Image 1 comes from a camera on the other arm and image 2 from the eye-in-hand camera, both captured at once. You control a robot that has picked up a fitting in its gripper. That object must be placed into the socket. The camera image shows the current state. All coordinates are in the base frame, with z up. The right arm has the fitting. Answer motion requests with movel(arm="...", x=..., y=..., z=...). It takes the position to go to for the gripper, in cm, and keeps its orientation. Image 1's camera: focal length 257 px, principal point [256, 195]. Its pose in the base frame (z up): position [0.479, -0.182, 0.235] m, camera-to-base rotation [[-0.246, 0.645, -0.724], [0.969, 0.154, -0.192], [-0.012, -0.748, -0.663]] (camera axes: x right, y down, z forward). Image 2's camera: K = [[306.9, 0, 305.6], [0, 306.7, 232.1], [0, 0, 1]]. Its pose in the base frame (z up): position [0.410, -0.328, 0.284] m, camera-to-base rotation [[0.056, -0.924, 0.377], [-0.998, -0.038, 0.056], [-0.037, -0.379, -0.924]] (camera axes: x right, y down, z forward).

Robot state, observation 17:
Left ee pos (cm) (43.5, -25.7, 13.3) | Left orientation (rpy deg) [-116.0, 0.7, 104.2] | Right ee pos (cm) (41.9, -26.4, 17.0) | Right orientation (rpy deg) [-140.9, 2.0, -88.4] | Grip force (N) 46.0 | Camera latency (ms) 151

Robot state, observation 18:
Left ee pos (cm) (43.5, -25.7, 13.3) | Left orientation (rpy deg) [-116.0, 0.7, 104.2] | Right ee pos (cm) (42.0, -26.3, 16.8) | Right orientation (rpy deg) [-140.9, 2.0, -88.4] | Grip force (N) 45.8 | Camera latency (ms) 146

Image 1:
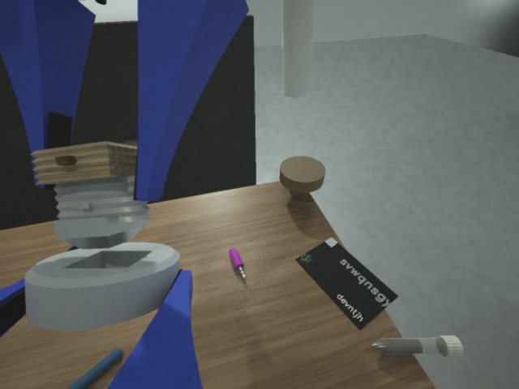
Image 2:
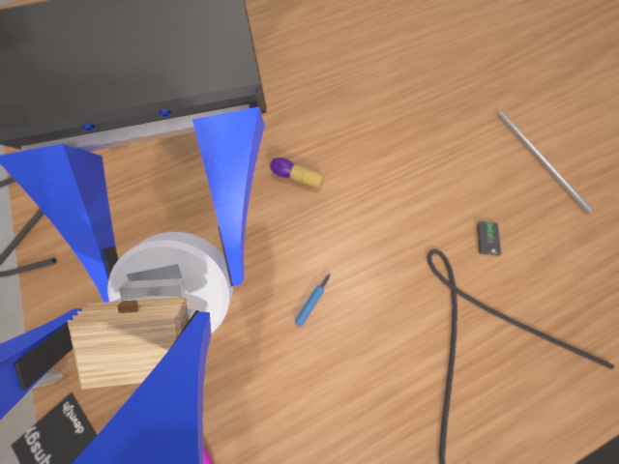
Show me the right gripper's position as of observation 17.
(41.9, -26.4, 17.0)
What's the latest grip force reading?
45.8 N
